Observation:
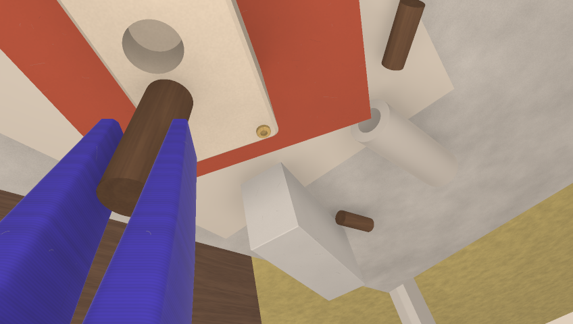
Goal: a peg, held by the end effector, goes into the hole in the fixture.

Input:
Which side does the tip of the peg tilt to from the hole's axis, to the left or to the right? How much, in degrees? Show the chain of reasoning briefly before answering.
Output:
Tip at (169, 99)
30 mm back along its center line: (142, 167)
If it were straight, that would be at (166, 166)
The difference has a component of 24.4 px to the left
At about 4.14 px/mm, that's 24.4 / 4.14 = 5.9 mm
Its back end leans asin(5.9 / 30) = 11° that way, so its tip points to the right
So: 11° right
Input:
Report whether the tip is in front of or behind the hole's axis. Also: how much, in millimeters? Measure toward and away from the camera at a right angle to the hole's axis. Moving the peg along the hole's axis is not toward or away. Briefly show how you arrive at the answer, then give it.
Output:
Tip at (169, 99), hole at (153, 48)
Gap along the axis ≈ 1.7 mm
Pushed straight in, it lands at (169, 96)
Its miss has a component of 45.8 px away from the viewer
Scale that way ≈ 2.89 px/mm
Offset = 45.8 / 2.89 = 15.8 mm
So: 15.8 mm behind
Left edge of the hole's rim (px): (122, 42)
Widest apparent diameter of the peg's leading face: 50 px
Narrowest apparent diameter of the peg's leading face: 36 px
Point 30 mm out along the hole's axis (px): (146, 110)
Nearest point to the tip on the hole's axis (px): (153, 50)
